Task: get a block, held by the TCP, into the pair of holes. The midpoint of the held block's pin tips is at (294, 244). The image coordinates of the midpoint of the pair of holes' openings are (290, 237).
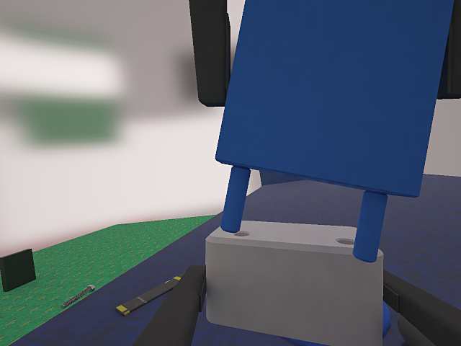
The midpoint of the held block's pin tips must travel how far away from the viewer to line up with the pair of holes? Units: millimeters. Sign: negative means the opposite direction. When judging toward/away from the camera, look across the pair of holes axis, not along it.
17.1

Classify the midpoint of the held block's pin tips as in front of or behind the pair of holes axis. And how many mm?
In front, 17.1 mm

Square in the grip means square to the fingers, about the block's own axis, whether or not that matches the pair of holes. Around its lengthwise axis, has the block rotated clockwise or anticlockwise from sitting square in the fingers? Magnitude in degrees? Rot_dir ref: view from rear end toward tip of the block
0°

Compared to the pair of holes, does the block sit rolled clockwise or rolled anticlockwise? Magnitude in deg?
Anticlockwise, 10°

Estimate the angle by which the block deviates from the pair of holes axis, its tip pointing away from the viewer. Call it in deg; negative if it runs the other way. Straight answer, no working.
-5

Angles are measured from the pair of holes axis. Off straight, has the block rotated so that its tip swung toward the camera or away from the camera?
Toward the camera

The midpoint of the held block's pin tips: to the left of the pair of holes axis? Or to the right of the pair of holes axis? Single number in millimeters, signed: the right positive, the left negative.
1.0

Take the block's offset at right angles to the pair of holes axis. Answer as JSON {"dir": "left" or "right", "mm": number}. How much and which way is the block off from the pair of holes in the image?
{"dir": "right", "mm": 1.0}

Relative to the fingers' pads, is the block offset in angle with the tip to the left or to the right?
Left

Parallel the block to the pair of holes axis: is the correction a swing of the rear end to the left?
Yes

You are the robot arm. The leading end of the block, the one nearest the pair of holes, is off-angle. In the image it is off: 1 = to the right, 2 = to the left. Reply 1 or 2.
2
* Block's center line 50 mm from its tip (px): (333, 36)
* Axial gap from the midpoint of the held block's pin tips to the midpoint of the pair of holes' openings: 3.5 mm
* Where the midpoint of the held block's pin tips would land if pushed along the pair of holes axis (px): (294, 259)
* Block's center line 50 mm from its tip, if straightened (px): (294, 27)
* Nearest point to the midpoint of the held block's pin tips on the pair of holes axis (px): (290, 225)
